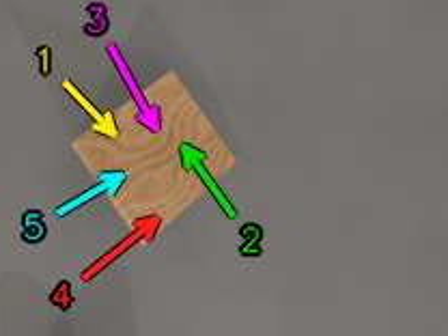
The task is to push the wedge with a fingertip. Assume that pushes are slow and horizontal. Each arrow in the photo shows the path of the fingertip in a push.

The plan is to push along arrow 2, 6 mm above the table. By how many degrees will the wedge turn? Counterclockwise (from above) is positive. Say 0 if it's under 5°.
36
